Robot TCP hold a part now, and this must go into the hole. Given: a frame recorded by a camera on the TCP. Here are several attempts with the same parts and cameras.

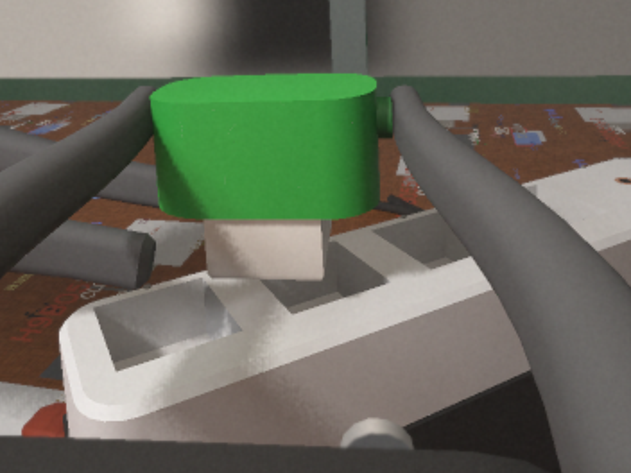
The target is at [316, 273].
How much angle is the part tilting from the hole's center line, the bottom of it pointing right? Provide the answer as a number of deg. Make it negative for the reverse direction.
0
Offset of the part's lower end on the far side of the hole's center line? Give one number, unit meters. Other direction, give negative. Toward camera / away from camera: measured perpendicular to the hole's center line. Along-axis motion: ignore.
-0.0051
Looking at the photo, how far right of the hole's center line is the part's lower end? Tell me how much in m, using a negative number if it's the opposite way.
-0.0112
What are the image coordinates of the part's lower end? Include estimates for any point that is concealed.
[274, 253]
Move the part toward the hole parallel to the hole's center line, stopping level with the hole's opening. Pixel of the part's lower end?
[276, 284]

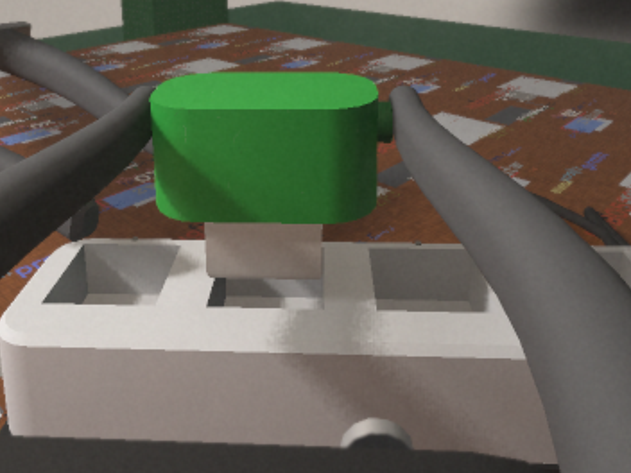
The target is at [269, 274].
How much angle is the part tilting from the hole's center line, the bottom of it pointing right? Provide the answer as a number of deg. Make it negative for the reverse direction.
0
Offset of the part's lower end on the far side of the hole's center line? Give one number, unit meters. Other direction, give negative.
0.0000
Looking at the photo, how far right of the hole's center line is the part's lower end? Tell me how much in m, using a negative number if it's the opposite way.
0.0000
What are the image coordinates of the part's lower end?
[269, 250]
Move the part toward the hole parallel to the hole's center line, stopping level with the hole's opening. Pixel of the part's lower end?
[269, 274]

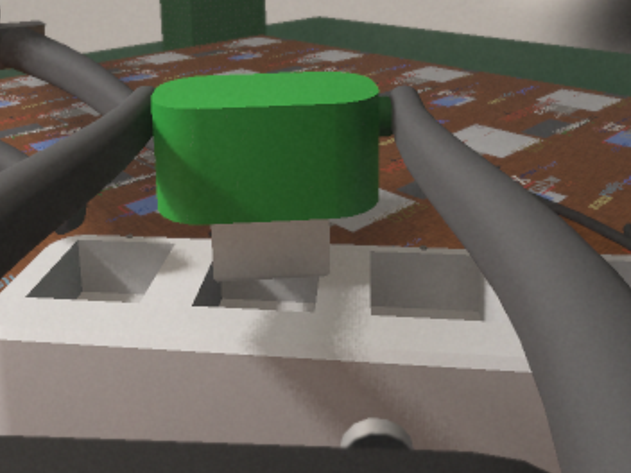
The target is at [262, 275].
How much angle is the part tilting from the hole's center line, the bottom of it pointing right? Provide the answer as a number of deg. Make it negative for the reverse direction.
0
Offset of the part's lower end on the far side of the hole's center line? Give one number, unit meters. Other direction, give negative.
0.0064
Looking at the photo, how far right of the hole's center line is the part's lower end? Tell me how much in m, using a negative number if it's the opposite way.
0.0024
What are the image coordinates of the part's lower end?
[270, 251]
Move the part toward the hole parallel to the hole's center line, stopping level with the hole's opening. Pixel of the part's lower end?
[270, 262]

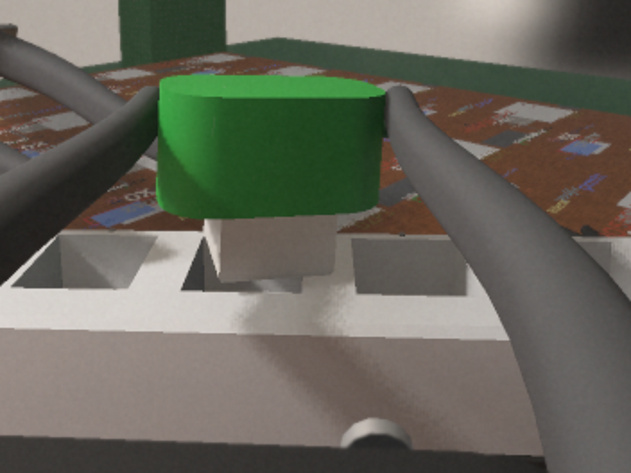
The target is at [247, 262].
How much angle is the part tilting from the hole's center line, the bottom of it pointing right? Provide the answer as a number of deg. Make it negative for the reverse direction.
-4
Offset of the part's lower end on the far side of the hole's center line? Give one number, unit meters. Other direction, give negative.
-0.0007
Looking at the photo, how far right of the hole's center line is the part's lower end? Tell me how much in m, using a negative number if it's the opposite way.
0.0046
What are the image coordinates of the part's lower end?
[264, 254]
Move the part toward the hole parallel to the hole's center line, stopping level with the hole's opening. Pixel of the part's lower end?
[264, 262]

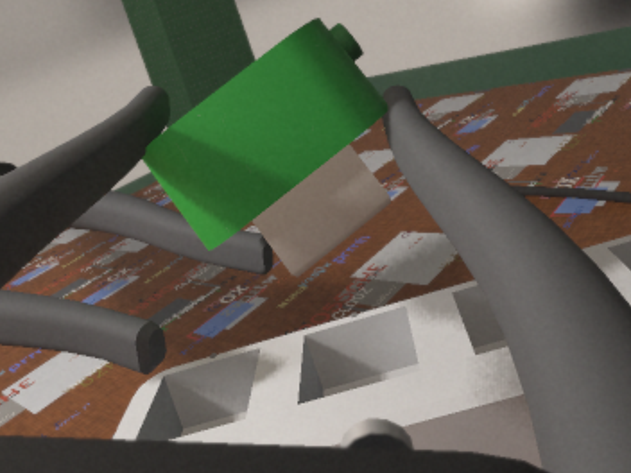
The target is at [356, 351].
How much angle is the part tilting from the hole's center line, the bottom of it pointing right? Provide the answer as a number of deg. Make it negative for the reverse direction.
18
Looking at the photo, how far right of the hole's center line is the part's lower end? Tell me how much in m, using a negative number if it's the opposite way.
0.0066
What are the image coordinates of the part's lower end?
[341, 229]
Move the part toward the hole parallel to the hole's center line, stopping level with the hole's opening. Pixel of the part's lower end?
[380, 342]

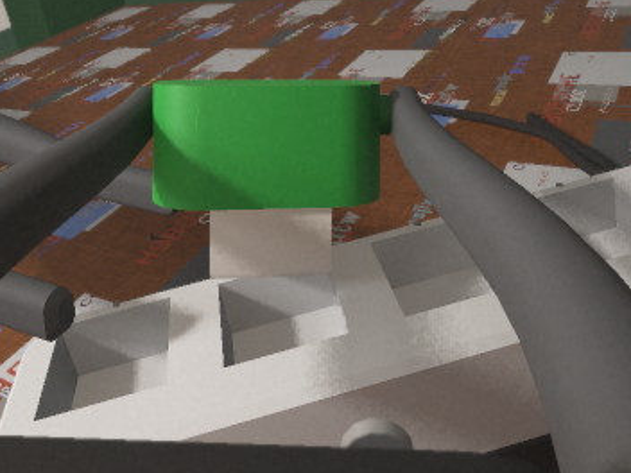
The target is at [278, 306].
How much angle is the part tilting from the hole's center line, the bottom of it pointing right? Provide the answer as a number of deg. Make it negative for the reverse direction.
-14
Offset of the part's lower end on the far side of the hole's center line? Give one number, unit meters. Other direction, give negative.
0.0084
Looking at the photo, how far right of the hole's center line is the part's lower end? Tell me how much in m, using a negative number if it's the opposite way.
-0.0002
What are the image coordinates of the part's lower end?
[266, 258]
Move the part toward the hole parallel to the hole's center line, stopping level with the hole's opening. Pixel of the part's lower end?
[272, 285]

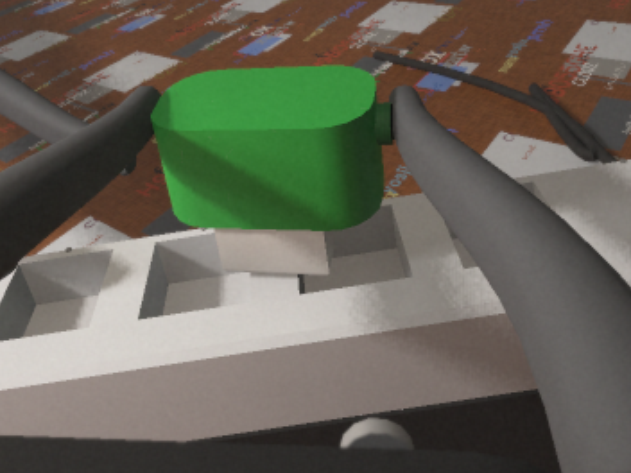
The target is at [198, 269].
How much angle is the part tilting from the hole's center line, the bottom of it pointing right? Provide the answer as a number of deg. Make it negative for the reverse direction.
-2
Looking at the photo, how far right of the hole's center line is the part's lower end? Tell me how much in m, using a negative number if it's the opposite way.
0.0262
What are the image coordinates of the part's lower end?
[286, 238]
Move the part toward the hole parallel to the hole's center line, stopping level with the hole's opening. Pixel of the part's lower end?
[288, 248]
